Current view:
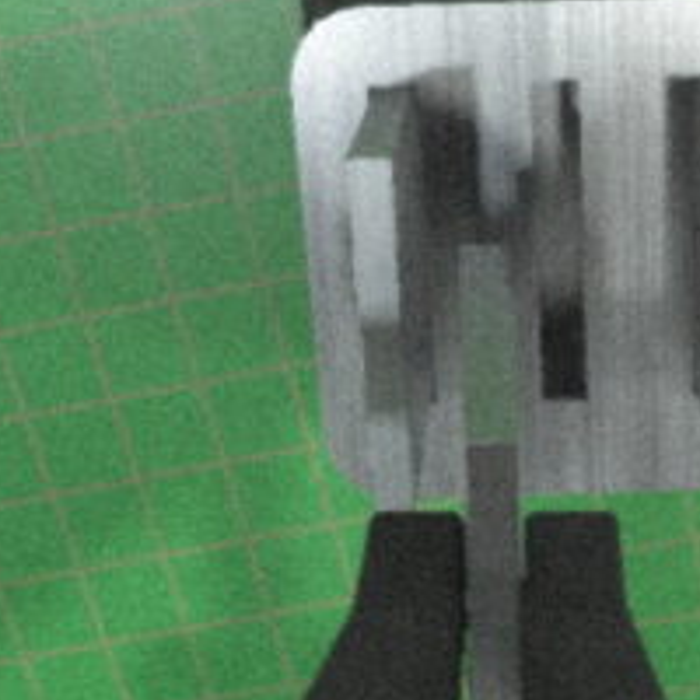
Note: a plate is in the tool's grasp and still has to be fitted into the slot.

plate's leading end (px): (483, 413)
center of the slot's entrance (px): (559, 246)
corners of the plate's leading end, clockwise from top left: (459, 244), (502, 243), (504, 569), (465, 570)
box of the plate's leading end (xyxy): [459, 243, 504, 570]
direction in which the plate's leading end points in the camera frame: [-0.05, -0.36, 0.93]
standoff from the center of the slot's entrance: 24.6 mm
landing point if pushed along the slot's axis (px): (488, 340)
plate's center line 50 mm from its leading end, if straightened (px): (467, 629)
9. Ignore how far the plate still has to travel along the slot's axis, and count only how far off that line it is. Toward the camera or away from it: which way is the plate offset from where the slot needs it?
Away
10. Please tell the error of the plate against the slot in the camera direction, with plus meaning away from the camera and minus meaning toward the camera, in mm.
+14.4 mm
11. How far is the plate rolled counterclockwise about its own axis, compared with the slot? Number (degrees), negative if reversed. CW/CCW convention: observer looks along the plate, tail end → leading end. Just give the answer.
-2
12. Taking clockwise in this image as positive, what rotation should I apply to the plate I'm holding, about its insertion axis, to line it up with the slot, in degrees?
-2°
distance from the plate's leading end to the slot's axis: 17.5 mm
